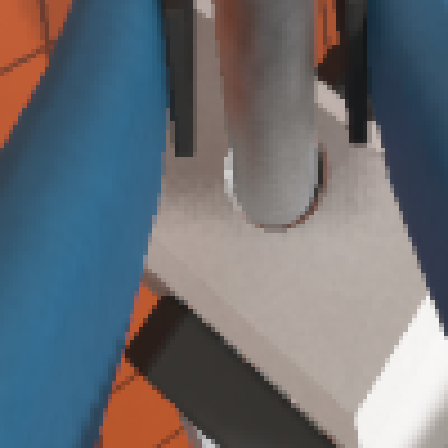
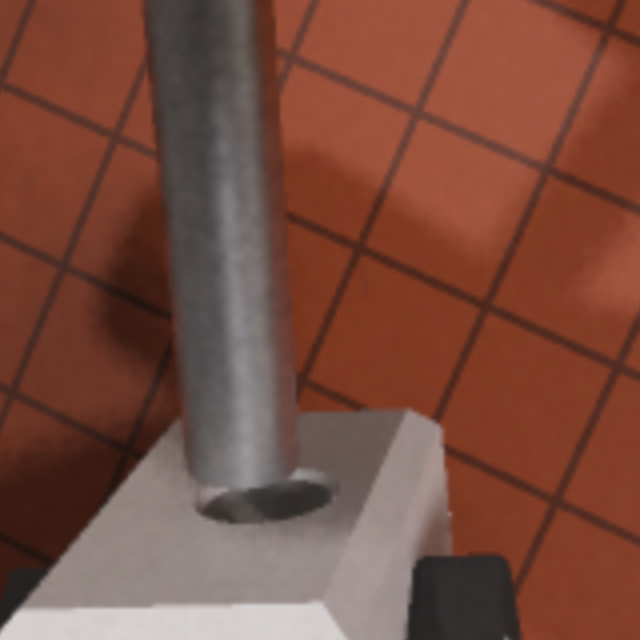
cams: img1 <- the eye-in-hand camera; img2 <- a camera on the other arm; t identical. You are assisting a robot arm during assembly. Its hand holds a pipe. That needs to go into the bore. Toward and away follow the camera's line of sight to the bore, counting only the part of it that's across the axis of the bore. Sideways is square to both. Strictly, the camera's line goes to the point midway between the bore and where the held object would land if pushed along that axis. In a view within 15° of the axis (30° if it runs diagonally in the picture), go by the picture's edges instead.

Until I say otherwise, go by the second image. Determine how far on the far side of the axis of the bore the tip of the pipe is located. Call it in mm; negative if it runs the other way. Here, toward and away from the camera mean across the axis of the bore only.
-0.7

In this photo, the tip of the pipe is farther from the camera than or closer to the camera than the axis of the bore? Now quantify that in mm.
closer, 0.7 mm

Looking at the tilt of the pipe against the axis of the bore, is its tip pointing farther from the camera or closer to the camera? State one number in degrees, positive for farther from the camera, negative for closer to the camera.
6

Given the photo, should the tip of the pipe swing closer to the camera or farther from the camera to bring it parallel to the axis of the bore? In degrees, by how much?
closer, 6°

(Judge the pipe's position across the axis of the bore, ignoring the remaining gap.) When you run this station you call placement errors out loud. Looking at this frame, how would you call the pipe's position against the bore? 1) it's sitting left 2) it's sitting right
1

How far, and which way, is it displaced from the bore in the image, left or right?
1.4 mm left

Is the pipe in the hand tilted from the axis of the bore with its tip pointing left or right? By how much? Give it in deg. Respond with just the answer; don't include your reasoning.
left, 4°

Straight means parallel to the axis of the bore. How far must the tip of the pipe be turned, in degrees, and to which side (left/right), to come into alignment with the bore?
4 degrees, right
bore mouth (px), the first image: (276, 171)
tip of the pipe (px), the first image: (274, 181)
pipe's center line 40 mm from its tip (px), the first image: (265, 29)
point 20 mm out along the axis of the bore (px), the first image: (245, 110)
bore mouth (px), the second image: (267, 495)
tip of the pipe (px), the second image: (243, 463)
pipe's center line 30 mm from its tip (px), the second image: (209, 21)
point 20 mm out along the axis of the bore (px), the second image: (227, 216)
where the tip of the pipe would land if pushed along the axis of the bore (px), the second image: (249, 501)
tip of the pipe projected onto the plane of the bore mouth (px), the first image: (278, 188)

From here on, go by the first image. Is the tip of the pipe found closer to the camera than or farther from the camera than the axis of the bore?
closer

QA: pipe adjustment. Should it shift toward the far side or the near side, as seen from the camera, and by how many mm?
Far side, 1.4 mm
